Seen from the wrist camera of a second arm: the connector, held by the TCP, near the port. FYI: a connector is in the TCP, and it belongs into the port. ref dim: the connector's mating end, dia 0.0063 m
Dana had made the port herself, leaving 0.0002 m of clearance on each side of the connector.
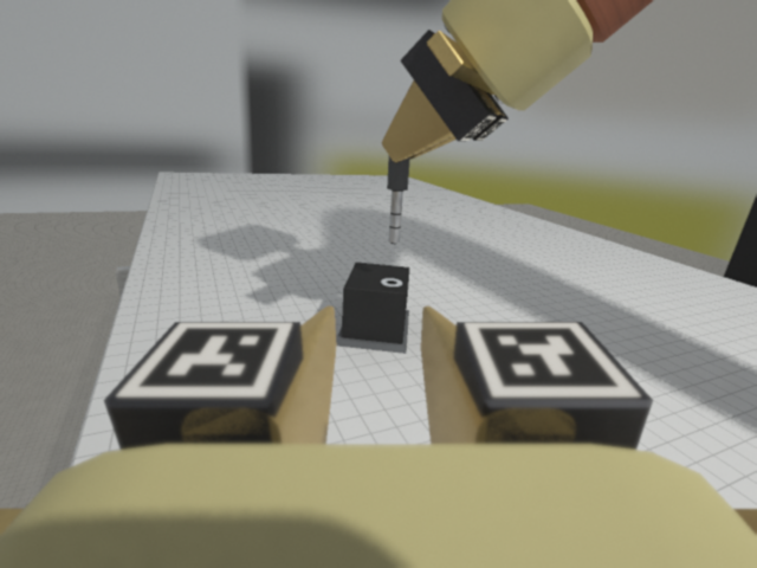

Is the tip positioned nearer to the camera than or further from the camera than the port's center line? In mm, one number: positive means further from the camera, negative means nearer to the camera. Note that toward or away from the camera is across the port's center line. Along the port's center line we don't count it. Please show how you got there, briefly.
Tip at (394, 242), port at (391, 282)
Gap along the axis ≈ 23.5 mm
Pushed straight in, it lands at (390, 281)
Its miss has a component of 0.8 px further from the camera
Scale that way ≈ 0.62 px/mm
Offset = 0.8 / 0.62 = 1.3 mm
So: 1.3
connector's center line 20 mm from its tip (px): (396, 207)
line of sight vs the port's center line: 69°
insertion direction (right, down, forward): [-0.07, 0.93, 0.37]
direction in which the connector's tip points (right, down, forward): [-0.04, 0.93, 0.37]
